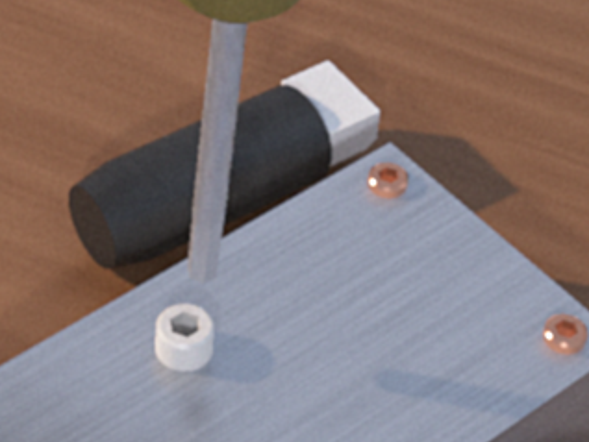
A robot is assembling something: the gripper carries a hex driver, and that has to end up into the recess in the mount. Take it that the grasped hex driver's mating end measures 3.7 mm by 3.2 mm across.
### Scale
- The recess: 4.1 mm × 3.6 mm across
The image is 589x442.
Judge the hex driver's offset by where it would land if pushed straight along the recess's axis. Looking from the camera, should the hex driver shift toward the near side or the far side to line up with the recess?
Near side
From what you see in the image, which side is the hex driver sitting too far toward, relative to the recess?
The right
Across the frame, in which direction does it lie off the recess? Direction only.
right
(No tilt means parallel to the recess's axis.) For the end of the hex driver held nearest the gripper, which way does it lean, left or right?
right
